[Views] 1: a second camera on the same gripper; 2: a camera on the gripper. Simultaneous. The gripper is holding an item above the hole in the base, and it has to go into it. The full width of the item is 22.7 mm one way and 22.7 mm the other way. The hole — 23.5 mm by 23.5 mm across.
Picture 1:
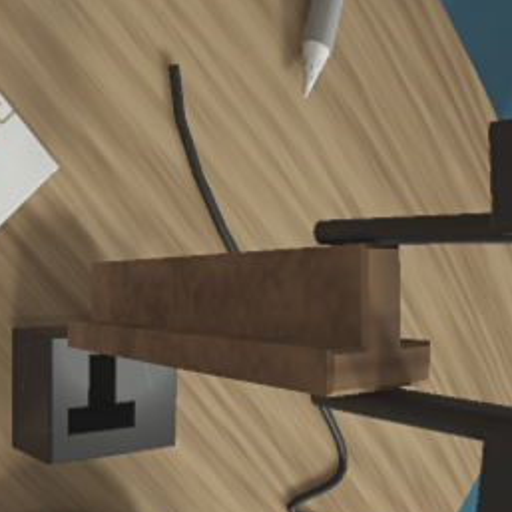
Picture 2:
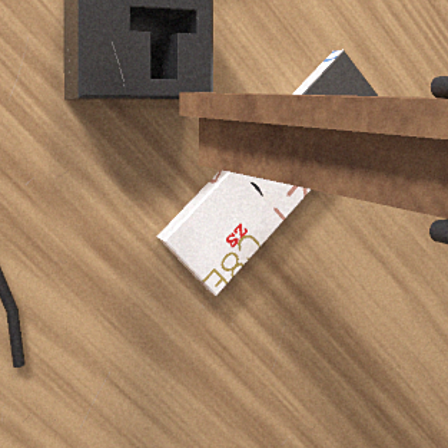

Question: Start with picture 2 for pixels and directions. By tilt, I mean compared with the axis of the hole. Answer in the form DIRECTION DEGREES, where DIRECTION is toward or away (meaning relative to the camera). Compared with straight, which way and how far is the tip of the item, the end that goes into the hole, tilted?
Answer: toward 8
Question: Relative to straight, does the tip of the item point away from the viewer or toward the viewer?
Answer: toward
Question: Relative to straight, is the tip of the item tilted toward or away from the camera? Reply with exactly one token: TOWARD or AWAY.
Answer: TOWARD
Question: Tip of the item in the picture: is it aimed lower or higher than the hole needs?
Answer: higher
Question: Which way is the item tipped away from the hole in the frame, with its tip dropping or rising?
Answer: rising
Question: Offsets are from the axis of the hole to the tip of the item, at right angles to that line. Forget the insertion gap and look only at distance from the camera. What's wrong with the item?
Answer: Too far from the camera.
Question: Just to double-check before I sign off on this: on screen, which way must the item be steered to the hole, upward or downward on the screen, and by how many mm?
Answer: Upward, 28.8 mm
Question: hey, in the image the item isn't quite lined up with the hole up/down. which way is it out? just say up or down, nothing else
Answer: down
